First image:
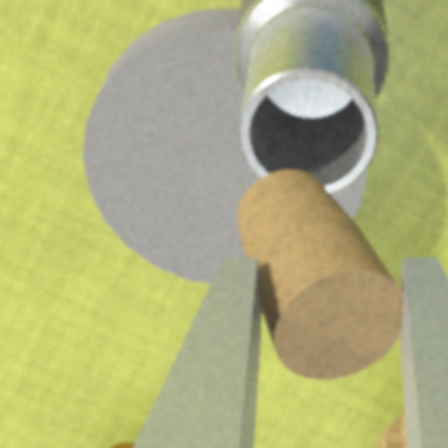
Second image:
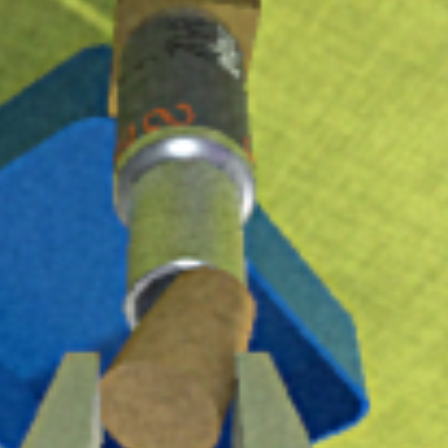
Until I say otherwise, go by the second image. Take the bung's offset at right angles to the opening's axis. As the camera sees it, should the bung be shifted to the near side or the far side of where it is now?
the far side
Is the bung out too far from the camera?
No
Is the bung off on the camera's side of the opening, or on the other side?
the camera's side
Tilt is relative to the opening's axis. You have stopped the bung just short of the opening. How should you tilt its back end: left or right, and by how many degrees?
Right, 18°
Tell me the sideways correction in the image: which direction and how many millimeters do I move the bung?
Left, 5 mm
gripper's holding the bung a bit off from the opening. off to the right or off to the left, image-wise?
to the right
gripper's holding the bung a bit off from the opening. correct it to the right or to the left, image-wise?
to the left
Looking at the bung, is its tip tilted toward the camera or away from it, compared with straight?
away
